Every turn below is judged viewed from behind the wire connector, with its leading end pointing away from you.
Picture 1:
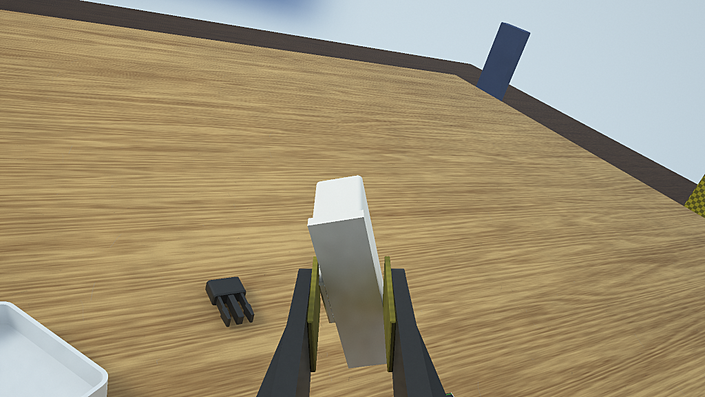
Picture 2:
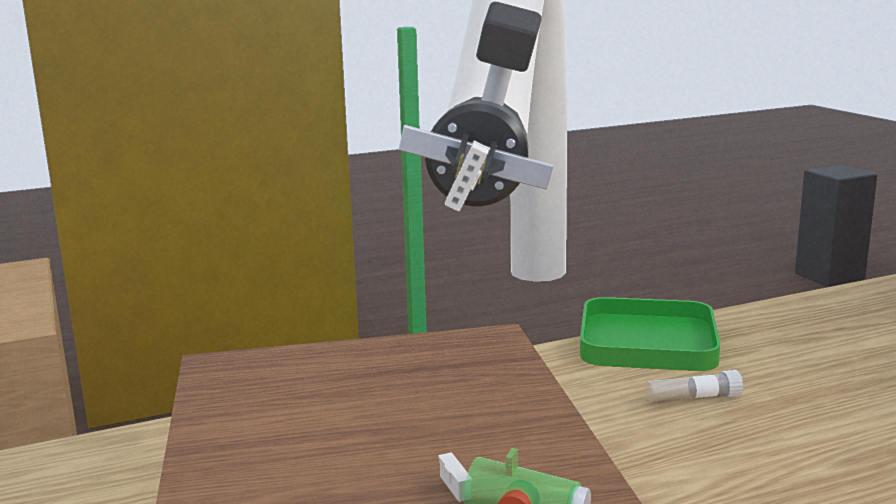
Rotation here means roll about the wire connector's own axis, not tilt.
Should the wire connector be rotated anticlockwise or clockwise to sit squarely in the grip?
clockwise
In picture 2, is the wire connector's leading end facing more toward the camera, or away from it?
toward
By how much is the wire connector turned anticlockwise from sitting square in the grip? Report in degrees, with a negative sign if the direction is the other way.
11
